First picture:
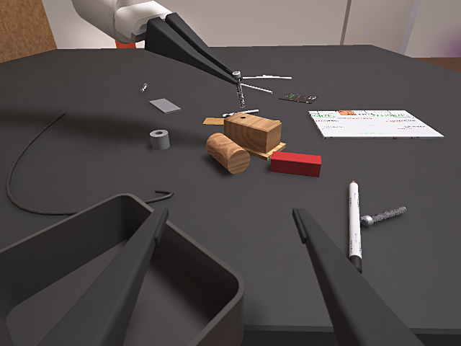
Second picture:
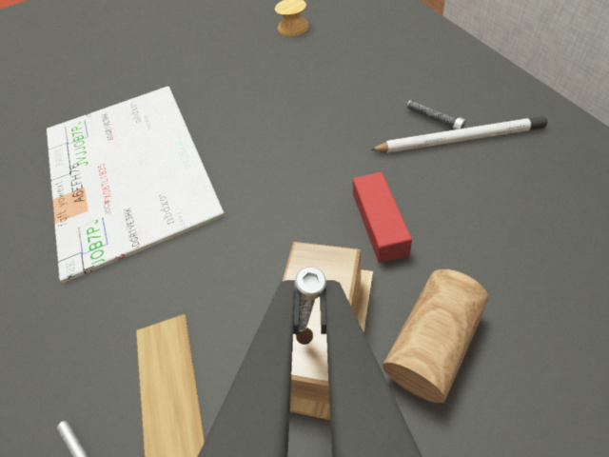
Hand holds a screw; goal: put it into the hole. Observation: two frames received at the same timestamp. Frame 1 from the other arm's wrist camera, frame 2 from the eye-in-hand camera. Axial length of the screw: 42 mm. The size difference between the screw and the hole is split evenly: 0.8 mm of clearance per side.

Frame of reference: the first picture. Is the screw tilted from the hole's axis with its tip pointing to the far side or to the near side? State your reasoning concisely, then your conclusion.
If it were straight, the screw would be seen about 72° from end-on
It's seen about 64° from end-on
Its top leans 72 - 64 = 8° to the near side, so its tip points to the far side
Final answer: far side
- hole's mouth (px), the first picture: x=242, y=117
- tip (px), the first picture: x=242, y=106
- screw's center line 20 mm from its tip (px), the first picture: x=239, y=91
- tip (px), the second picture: x=300, y=324
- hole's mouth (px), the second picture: x=304, y=335
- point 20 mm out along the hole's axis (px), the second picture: x=298, y=315
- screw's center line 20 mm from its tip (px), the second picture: x=304, y=305
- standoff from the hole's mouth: 13.6 mm
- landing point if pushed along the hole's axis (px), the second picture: x=304, y=337
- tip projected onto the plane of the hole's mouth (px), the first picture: x=242, y=117
